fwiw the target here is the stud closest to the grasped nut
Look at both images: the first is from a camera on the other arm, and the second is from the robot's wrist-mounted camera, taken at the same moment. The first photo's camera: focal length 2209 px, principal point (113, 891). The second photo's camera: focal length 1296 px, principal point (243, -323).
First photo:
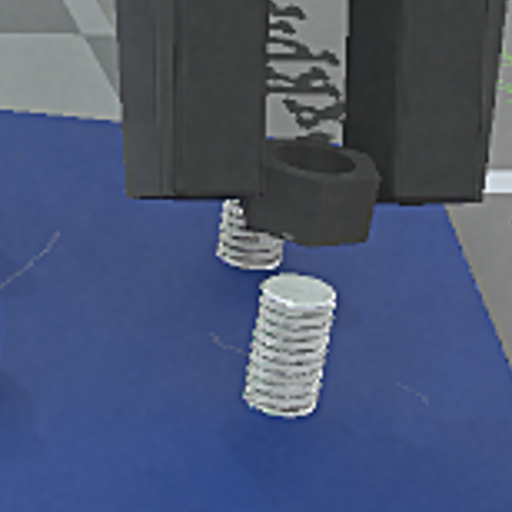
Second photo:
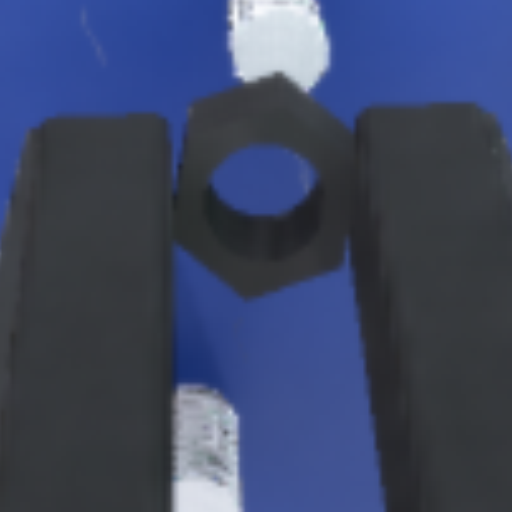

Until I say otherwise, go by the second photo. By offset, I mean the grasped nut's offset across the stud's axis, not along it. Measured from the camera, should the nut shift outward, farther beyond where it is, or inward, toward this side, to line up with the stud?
Inward

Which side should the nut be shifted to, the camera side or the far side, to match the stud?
The camera side, 7 mm.

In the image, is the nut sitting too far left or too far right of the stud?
Left

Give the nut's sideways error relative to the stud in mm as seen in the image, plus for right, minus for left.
-3 mm

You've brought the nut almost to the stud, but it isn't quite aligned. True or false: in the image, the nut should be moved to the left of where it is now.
False
